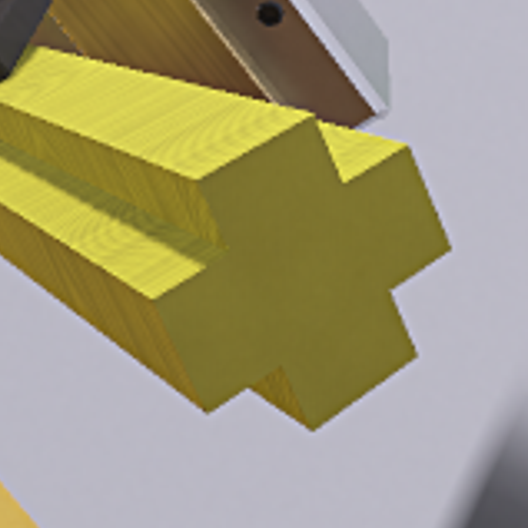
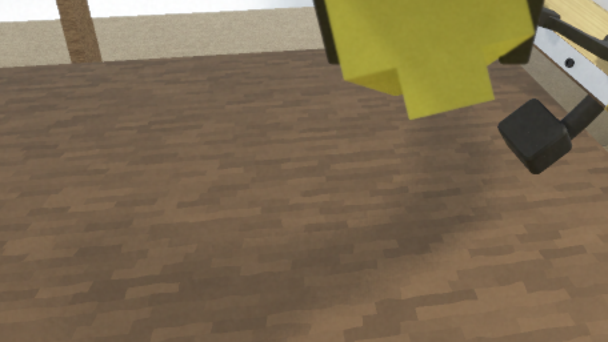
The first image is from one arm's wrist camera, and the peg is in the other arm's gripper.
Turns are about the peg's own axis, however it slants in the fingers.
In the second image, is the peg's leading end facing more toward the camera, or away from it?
Away

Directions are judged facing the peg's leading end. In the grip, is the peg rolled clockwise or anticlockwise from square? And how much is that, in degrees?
Clockwise, 14 degrees

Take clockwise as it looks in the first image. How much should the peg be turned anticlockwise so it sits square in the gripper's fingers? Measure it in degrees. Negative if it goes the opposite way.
+14

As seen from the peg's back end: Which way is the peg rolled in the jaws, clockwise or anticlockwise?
Anticlockwise

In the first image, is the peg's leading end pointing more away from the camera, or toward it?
Toward

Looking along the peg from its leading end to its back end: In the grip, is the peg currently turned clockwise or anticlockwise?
Clockwise
